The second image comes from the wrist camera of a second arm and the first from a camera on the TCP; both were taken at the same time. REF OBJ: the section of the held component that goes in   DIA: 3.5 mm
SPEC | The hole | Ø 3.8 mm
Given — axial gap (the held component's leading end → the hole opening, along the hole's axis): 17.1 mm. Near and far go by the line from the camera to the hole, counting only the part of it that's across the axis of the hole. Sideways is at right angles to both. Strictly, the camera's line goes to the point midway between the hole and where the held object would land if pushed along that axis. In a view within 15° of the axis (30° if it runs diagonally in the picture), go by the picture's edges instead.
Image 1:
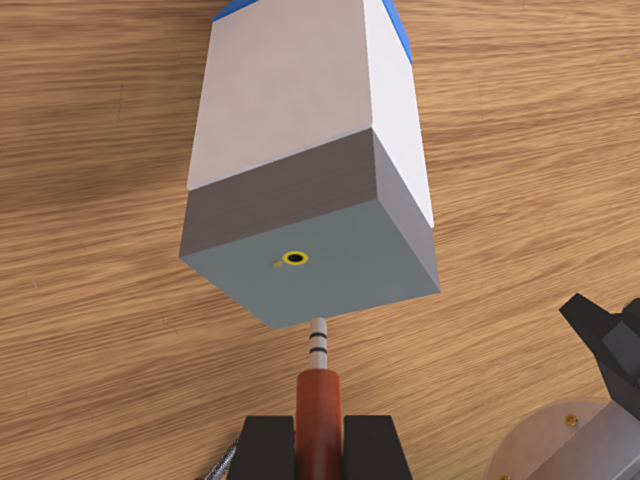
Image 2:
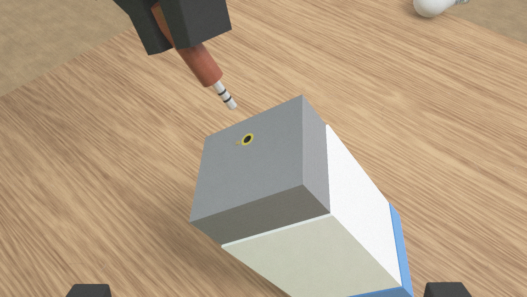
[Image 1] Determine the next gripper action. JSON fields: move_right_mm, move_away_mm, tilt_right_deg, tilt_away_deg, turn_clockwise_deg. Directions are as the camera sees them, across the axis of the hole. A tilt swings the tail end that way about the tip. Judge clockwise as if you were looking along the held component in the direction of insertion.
{"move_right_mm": -5.2, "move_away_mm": 2.5, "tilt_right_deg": 0, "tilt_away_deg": 8, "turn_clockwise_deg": 0}
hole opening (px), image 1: (295, 258)
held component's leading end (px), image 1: (317, 319)
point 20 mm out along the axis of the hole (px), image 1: (293, 337)
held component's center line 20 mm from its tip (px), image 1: (318, 407)
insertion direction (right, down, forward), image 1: [0.00, -0.83, 0.56]
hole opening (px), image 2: (247, 139)
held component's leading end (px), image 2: (233, 107)
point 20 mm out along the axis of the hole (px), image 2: (216, 108)
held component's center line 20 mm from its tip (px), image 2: (203, 66)
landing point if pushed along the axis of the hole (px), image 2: (259, 134)
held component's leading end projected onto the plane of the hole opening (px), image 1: (317, 252)
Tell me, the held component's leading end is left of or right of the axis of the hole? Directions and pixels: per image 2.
right
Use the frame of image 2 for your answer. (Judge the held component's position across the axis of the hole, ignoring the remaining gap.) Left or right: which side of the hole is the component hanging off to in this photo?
right
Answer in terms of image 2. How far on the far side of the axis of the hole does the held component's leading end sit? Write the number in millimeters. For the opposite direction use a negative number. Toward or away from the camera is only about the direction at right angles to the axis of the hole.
-3.4
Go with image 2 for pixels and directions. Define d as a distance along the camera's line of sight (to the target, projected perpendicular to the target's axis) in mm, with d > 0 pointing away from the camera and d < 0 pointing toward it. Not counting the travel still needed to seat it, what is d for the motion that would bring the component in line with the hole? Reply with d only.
3.4
